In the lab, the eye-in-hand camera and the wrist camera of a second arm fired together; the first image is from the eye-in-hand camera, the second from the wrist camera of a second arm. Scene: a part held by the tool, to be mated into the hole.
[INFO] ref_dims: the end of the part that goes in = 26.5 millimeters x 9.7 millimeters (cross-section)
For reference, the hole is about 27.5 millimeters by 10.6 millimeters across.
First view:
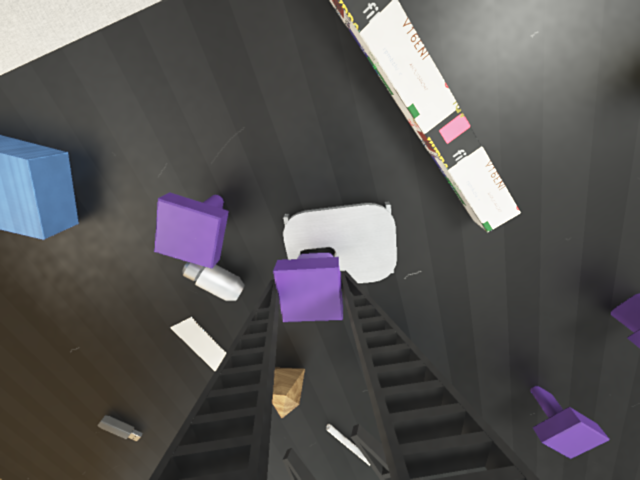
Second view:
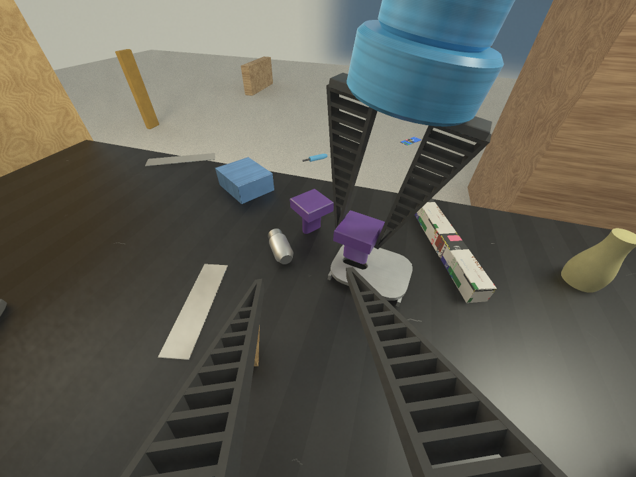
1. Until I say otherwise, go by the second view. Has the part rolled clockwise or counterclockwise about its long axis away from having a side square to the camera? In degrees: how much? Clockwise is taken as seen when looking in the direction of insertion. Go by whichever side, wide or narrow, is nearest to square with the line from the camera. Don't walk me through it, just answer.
16° clockwise
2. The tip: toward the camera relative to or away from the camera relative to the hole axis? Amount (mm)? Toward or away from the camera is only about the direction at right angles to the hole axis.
0.6 mm away
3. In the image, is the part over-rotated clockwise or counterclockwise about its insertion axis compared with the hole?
clockwise
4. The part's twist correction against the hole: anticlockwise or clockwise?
The twist correction is anticlockwise.
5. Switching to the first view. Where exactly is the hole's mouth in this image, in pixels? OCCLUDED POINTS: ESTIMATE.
[317, 254]
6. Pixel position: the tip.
[315, 258]
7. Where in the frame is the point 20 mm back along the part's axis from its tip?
[312, 273]
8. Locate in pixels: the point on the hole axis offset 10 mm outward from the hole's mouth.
[316, 261]
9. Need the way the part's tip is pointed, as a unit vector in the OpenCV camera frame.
[0.05, -0.43, 0.90]
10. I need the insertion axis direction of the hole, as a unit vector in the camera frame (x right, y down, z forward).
[0.05, -0.43, 0.90]
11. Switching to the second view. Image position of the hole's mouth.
[355, 262]
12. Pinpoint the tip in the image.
[354, 258]
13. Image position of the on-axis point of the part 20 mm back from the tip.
[357, 244]
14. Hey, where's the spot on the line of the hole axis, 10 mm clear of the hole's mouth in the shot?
[356, 256]
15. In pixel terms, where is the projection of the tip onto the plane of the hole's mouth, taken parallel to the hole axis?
[354, 262]
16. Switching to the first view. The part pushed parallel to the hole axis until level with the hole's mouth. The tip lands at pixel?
[315, 254]
